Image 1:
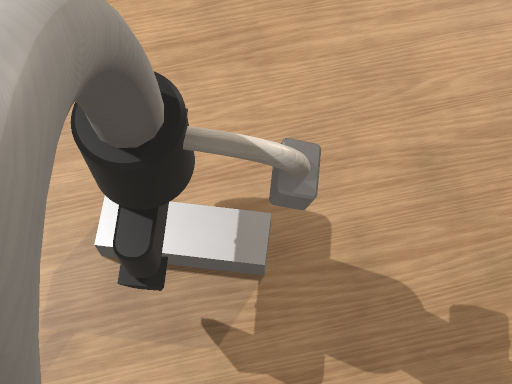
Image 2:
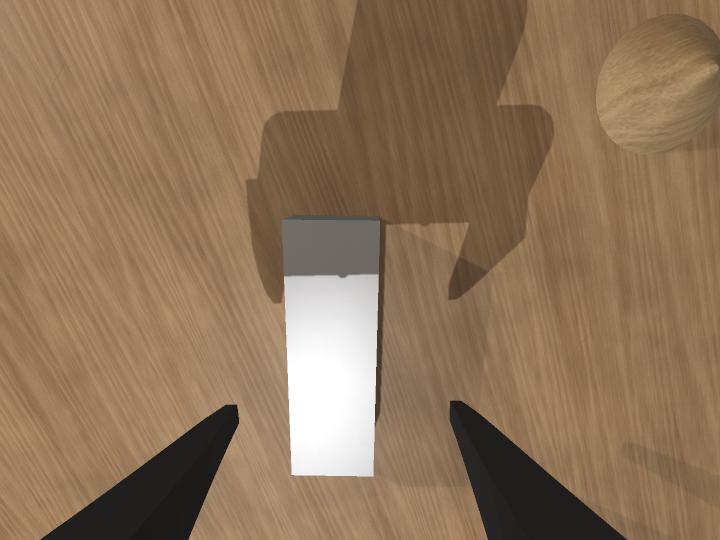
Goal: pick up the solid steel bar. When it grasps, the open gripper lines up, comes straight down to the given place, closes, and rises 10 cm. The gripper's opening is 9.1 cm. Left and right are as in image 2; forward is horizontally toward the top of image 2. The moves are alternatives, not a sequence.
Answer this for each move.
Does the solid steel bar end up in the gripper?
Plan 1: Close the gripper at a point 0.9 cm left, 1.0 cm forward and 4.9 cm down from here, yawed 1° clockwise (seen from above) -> Yes
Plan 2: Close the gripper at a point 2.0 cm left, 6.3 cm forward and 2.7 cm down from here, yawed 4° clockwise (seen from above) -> No
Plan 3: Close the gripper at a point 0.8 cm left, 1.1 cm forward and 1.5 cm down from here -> No
